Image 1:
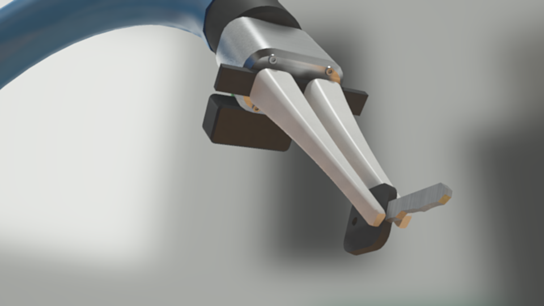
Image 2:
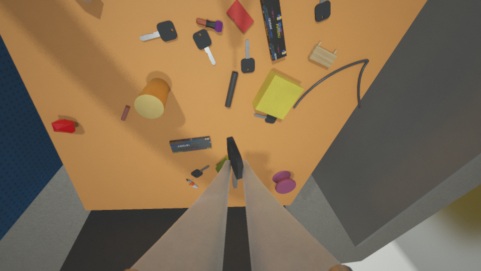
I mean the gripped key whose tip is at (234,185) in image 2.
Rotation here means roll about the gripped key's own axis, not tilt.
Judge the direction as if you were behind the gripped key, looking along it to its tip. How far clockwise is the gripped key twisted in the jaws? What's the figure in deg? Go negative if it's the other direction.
-18

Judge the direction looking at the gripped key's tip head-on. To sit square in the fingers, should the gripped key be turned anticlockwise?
Yes

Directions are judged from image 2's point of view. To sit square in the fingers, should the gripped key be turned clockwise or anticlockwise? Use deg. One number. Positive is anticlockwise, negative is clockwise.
-18

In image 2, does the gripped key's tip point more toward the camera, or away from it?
Away

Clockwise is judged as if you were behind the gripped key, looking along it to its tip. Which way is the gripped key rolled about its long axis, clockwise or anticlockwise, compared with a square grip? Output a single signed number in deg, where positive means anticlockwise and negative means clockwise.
18
